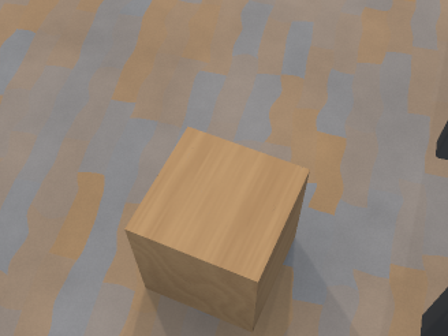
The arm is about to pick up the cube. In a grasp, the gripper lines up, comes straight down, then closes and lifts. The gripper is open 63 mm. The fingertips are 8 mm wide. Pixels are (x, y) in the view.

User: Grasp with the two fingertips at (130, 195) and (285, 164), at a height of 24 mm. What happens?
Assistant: It slips out as the fingers close.
